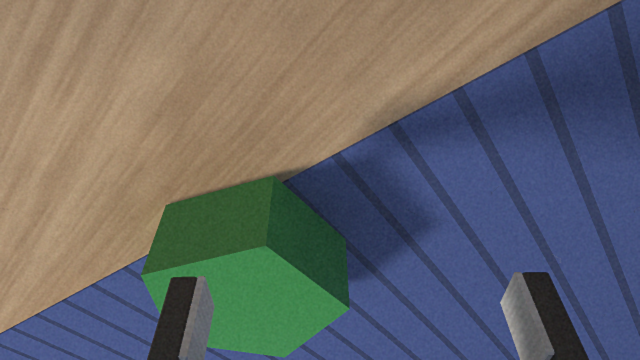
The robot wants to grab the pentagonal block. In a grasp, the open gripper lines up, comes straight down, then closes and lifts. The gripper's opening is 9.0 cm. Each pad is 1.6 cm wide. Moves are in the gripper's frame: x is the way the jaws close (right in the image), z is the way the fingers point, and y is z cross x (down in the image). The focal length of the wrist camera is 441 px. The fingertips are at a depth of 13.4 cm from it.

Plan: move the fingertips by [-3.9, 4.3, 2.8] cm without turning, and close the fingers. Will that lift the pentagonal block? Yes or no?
Yes

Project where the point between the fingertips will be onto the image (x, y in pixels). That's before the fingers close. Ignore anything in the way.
[255, 291]

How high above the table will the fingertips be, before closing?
2.6 cm
